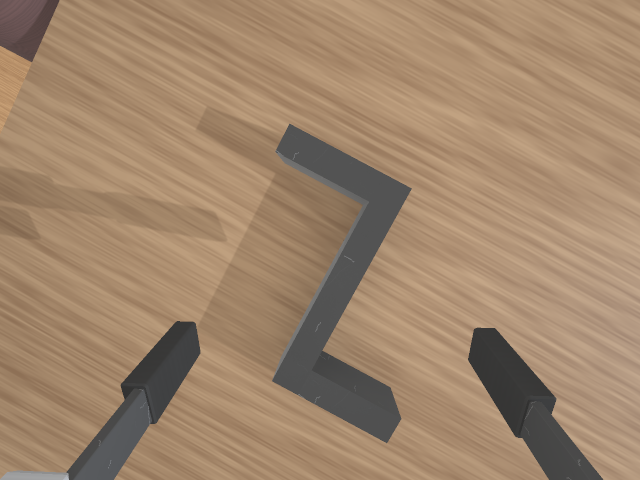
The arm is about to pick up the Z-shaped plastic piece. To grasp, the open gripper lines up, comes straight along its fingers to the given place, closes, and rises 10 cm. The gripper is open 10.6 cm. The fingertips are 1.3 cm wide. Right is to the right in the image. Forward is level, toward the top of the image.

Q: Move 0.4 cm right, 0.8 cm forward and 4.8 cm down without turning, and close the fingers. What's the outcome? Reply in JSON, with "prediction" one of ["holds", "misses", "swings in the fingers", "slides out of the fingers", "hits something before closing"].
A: {"prediction": "holds"}

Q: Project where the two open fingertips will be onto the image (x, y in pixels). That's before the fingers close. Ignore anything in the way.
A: (244, 289) and (435, 292)
